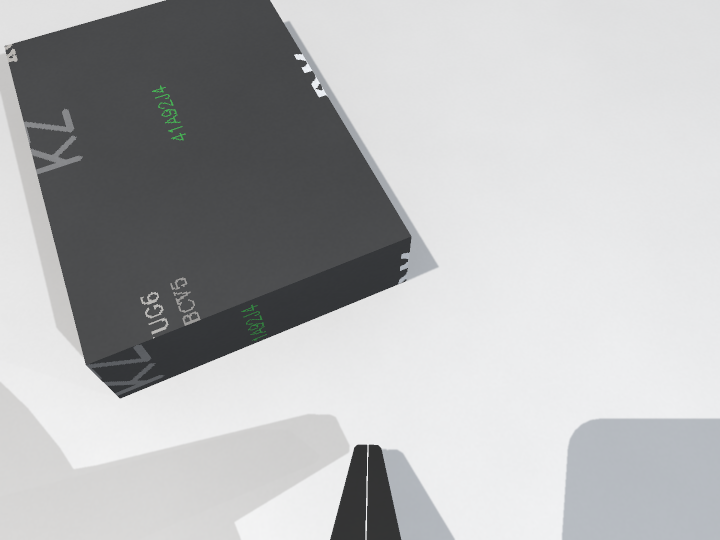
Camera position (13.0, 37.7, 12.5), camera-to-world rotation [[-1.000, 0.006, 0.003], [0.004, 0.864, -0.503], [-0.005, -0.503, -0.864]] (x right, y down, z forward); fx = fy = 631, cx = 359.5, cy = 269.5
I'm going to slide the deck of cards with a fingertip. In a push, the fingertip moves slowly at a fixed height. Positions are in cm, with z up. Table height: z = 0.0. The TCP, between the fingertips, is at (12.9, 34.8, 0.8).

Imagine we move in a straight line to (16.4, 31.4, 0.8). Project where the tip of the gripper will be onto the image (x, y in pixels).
(199, 290)

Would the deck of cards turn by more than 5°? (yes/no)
yes

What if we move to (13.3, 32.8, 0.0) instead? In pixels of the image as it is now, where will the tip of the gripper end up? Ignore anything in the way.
(345, 368)
